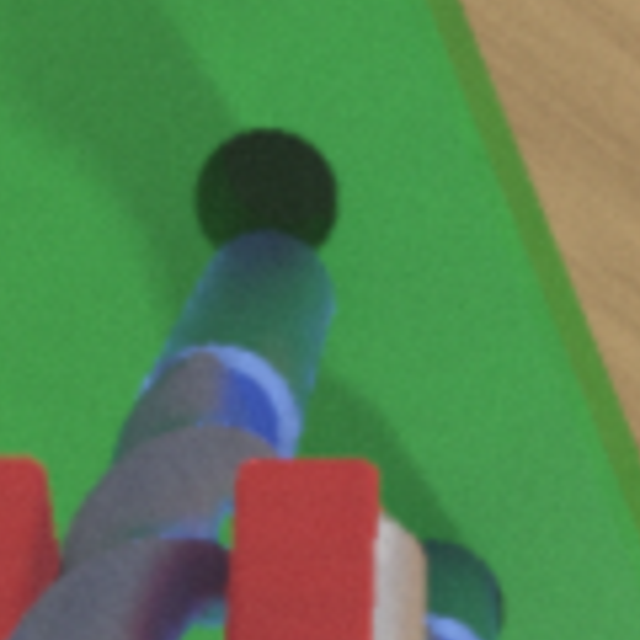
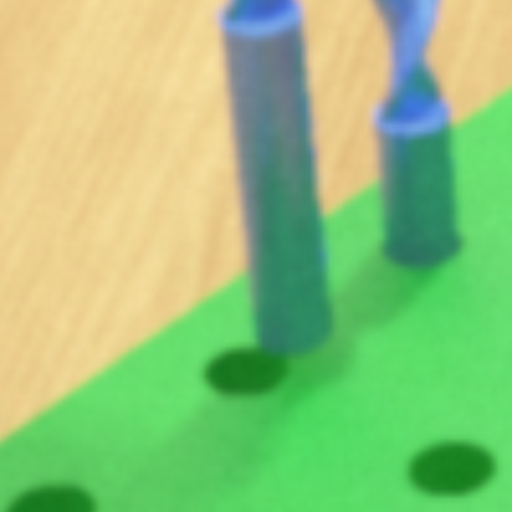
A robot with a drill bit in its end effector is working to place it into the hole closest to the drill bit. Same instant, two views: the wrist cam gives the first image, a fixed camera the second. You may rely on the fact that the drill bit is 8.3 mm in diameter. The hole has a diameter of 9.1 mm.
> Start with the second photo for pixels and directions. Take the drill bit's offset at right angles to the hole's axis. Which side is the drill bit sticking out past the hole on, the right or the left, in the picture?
right

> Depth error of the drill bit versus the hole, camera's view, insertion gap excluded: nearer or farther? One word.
farther

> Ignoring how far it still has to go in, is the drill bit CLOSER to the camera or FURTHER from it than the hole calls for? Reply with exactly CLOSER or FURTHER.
FURTHER
